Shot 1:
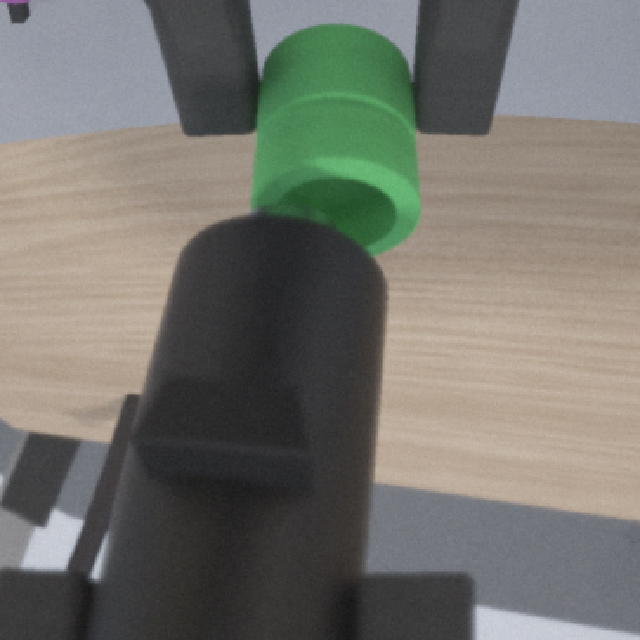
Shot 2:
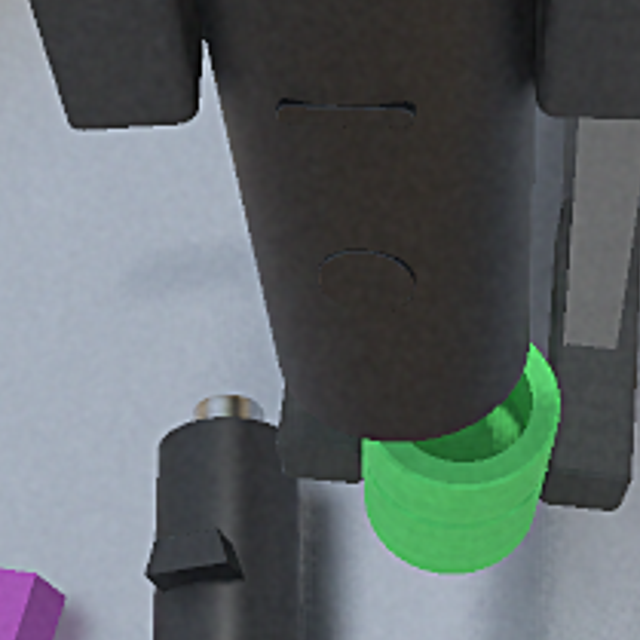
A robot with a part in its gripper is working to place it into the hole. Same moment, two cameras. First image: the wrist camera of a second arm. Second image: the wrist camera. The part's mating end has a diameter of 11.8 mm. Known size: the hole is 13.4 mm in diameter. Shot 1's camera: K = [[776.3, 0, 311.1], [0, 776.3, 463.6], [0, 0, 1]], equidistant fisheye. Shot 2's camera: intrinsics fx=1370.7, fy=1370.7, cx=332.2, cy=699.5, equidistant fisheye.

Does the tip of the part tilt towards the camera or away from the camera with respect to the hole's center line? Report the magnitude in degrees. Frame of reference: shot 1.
Away, 7 deg
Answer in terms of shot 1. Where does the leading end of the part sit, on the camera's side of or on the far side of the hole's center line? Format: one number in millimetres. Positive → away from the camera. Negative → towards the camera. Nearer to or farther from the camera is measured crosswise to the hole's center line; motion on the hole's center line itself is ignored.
1.1
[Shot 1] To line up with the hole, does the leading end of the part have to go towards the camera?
Yes
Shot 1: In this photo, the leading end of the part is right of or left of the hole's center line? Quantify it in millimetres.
Left, 4.9 mm
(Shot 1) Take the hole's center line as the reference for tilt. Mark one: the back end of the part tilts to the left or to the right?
left
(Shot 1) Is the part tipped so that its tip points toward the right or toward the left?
Its tip points toward the right.
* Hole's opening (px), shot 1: [335, 216]
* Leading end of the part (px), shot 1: [289, 238]
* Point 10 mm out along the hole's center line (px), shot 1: [335, 293]
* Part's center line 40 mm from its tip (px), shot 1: [230, 597]
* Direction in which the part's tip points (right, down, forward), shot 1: [0.11, -0.89, 0.44]
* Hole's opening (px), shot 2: [461, 397]
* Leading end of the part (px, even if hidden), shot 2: [407, 387]
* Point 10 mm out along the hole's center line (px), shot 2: [467, 344]
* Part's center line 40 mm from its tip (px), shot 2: [373, 49]
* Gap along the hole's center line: 2.4 mm
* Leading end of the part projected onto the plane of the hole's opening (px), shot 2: [407, 400]
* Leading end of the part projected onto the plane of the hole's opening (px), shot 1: [290, 221]
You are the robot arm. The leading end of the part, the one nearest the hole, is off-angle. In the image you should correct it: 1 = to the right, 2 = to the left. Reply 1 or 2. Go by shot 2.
2
